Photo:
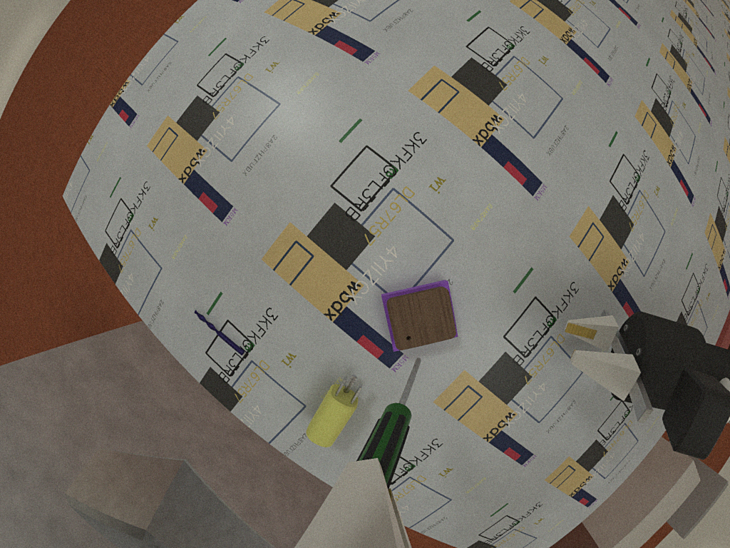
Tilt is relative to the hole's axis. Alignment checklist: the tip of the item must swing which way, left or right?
left

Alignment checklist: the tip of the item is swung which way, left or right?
right

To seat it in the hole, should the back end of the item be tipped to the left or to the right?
right

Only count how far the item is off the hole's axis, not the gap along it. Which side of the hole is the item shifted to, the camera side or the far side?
The far side, 1.2 mm.

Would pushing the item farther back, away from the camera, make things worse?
Yes

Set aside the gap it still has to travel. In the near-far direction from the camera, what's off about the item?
It's too far from the camera.

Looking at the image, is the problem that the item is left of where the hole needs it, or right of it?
It's right of it.
